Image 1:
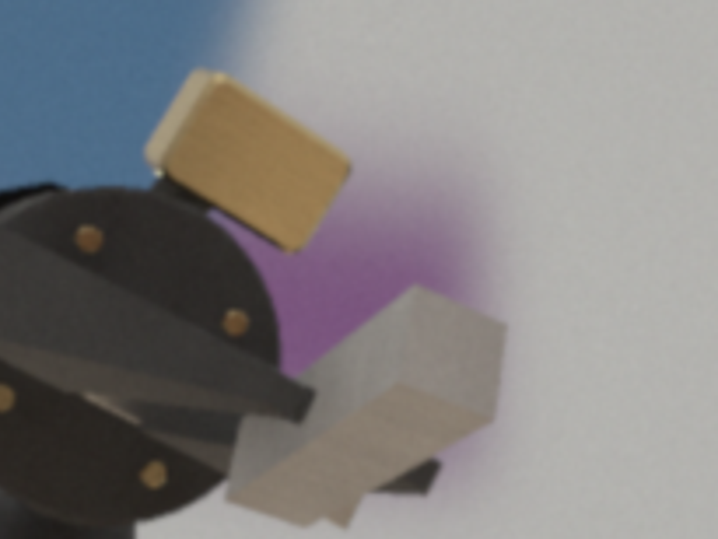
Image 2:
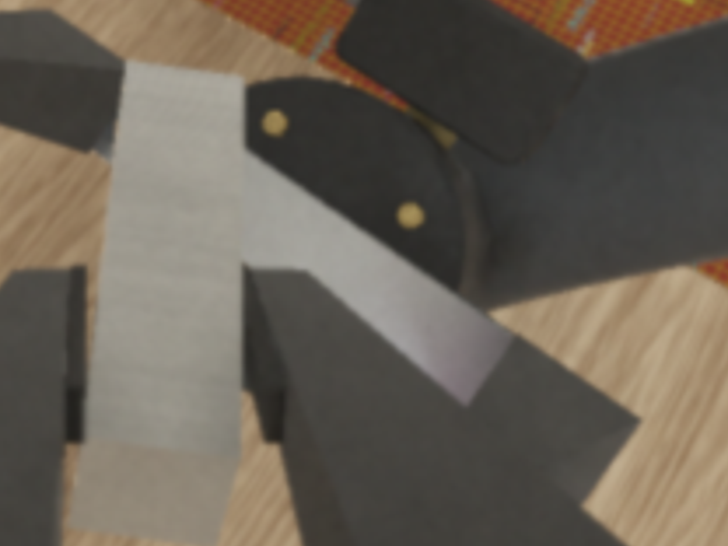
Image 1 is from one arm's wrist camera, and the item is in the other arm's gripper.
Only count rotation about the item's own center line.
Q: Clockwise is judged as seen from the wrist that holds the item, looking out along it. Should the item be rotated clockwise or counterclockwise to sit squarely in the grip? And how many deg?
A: 6° counterclockwise

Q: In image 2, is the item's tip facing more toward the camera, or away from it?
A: away
